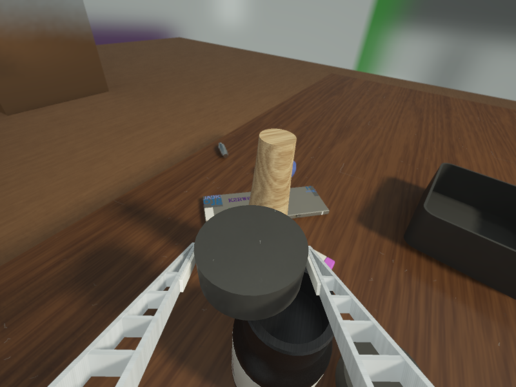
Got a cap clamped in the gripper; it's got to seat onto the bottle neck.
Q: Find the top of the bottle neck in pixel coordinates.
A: (291, 301)
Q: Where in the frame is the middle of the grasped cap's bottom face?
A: (250, 268)
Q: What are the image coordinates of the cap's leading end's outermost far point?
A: (261, 232)
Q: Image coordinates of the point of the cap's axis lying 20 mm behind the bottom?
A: (251, 244)
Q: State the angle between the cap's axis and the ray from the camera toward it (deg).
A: 35°
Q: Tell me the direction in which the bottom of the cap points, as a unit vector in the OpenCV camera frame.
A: [-0.04, 0.78, 0.62]
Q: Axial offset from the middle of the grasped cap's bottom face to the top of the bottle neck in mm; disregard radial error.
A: 7.0 mm
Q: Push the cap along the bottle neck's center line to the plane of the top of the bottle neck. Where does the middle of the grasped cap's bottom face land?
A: (250, 276)
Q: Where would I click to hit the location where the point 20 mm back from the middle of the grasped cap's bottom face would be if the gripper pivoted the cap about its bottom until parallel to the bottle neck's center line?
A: (253, 244)
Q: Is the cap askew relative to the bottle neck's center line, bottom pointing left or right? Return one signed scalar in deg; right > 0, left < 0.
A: +2
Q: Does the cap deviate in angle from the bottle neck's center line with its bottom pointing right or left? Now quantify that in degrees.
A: Right, 2°
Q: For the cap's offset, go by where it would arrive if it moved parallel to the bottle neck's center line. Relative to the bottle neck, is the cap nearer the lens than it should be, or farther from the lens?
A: Farther
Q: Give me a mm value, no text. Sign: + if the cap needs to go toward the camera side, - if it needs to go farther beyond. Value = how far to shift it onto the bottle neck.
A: 8.3
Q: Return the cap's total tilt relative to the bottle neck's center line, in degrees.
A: 2°
